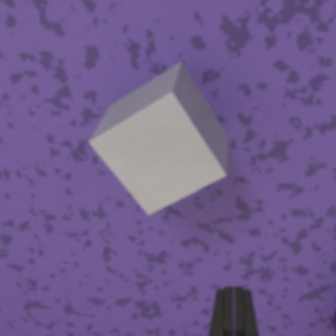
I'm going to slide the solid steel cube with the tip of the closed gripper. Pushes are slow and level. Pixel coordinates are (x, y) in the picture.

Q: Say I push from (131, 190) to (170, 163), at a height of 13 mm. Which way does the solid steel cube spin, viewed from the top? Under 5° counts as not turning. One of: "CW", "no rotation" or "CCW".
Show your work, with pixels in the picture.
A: In the picture, it goes mostly right.
The center of mass is at (165, 138). Projected to the push's height, it's at (167, 129).
The push's line passes below the center of mass.
Pushing right, below the center of mass, turns it counterclockwise.
Answer: CCW
